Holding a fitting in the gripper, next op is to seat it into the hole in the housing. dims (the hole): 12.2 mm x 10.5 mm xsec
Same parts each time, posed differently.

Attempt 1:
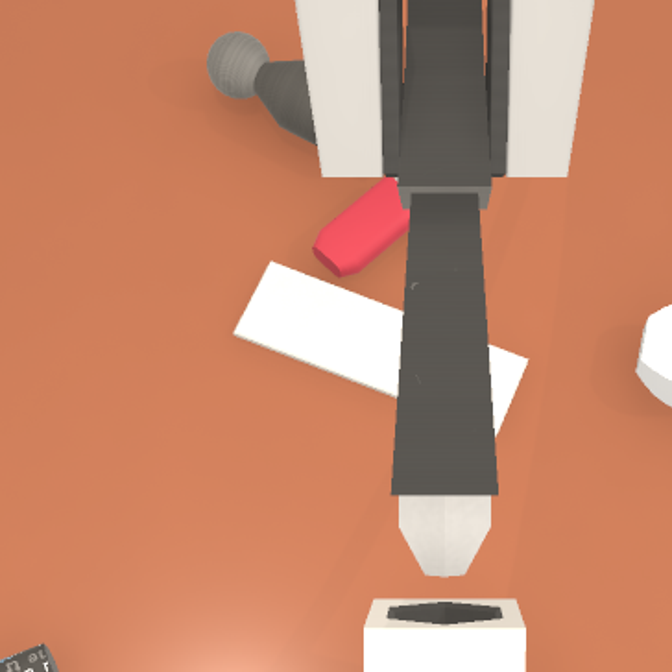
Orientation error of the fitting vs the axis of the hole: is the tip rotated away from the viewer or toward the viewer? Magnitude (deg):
0 degrees
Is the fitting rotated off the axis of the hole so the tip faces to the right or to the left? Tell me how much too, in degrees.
0 degrees
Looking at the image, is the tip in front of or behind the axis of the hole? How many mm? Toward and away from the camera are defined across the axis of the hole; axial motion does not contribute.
0 mm

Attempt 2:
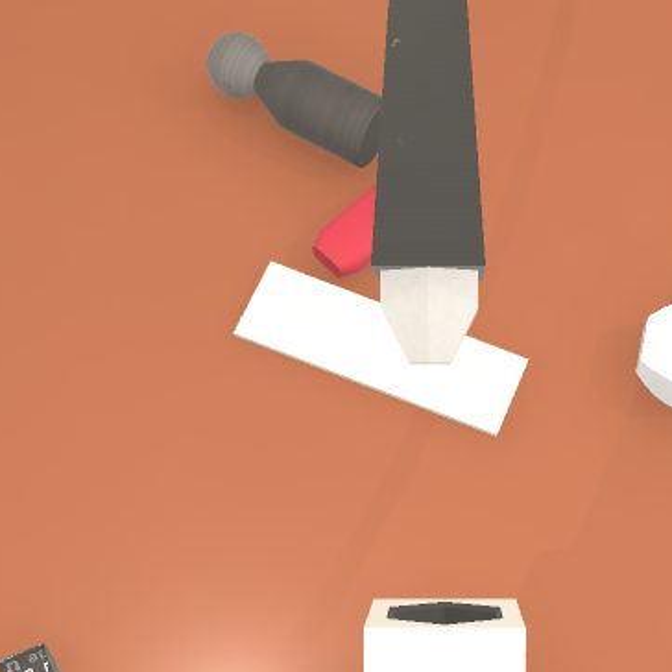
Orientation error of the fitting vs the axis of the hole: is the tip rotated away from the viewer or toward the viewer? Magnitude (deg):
toward, 1 degree
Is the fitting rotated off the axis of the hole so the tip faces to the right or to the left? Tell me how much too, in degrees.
0 degrees
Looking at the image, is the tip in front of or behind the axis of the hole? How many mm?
in front, 4 mm

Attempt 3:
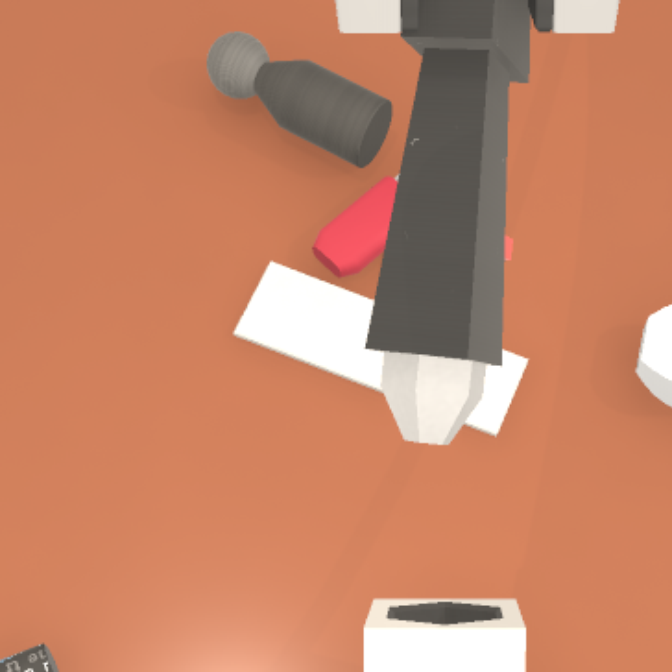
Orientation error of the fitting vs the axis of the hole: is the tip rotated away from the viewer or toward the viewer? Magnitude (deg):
0 degrees
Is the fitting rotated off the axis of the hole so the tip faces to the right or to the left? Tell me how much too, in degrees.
left, 6 degrees
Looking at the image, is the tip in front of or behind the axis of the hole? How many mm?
behind, 1 mm

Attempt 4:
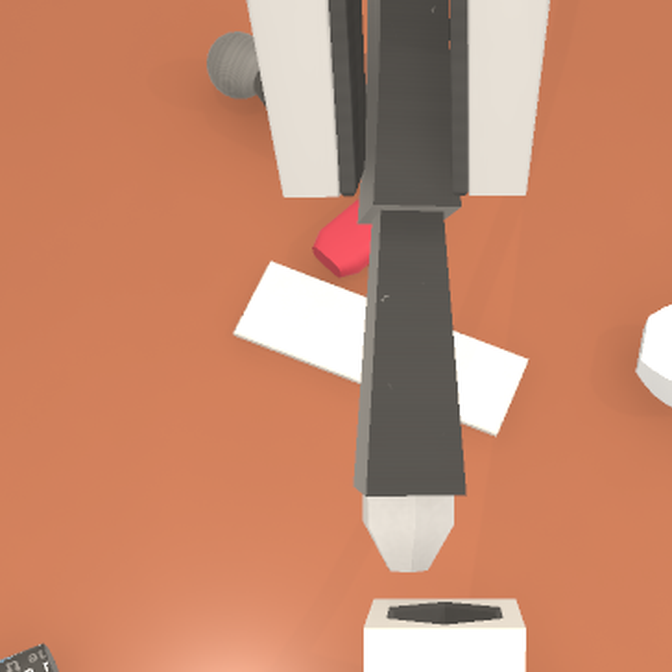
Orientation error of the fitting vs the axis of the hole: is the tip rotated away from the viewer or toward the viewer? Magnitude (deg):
0 degrees
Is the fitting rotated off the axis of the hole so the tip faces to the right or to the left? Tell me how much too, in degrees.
0 degrees
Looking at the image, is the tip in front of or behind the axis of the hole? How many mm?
behind, 7 mm

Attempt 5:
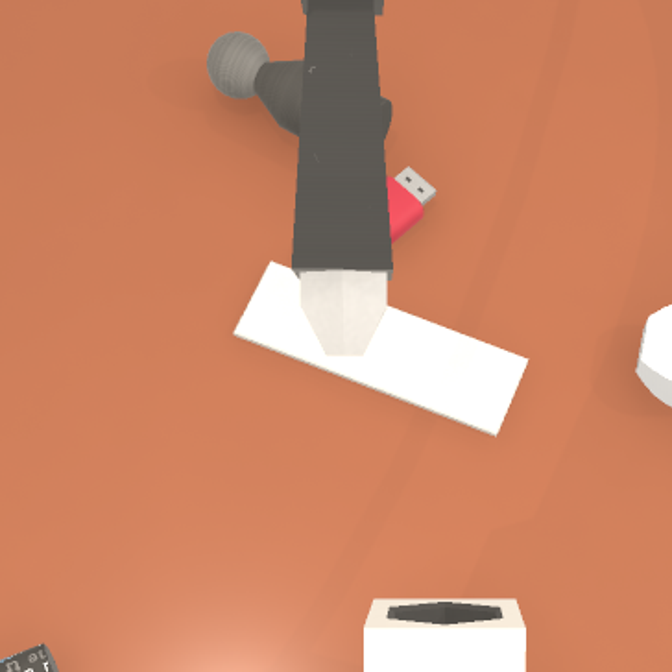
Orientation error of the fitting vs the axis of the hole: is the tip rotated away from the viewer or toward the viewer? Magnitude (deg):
0 degrees
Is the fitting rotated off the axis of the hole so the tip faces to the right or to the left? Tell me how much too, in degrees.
0 degrees
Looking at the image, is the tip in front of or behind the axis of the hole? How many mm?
behind, 11 mm

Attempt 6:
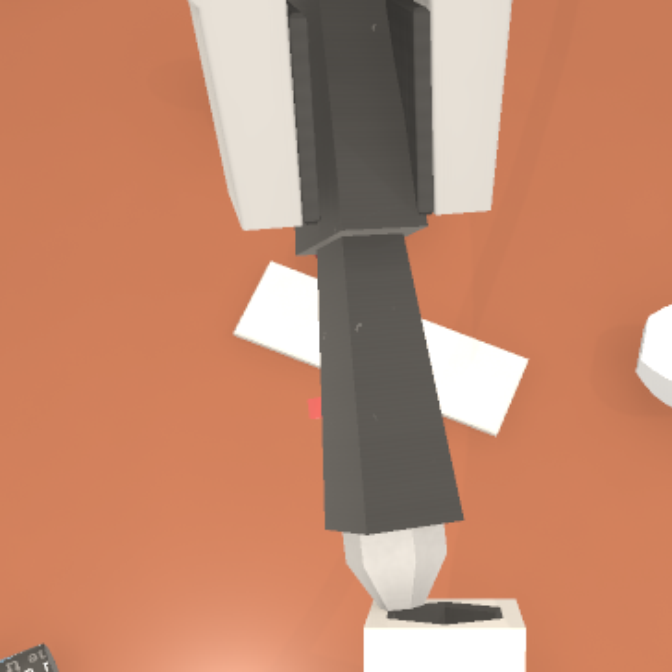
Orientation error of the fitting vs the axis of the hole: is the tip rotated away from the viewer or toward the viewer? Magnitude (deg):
toward, 1 degree
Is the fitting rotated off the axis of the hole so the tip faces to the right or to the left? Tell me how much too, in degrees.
right, 6 degrees
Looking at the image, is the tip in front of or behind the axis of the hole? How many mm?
behind, 1 mm

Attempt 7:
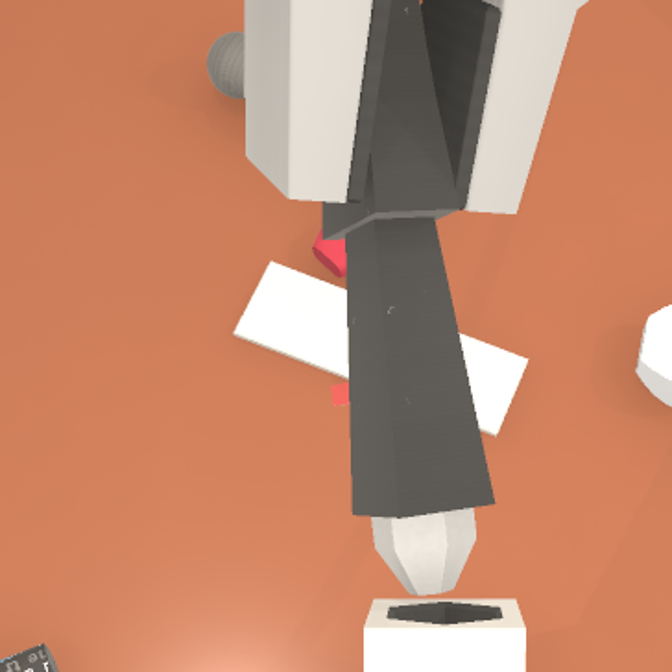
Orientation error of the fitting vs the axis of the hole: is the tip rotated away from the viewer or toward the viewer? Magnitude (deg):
toward, 1 degree
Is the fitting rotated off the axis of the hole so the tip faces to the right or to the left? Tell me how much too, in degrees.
right, 6 degrees
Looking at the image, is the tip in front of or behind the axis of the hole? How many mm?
behind, 1 mm

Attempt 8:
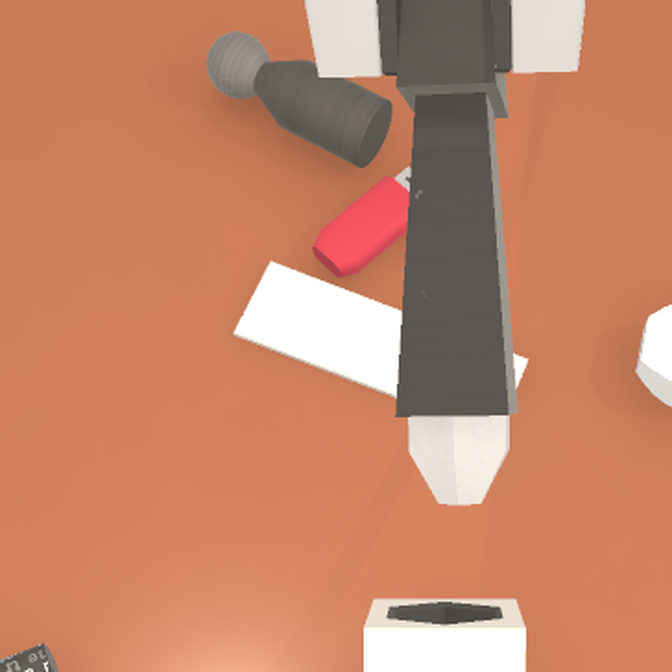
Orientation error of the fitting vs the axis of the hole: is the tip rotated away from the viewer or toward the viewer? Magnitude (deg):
0 degrees
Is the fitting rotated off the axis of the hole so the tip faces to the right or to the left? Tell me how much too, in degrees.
right, 1 degree
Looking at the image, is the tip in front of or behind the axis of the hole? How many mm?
in front, 6 mm
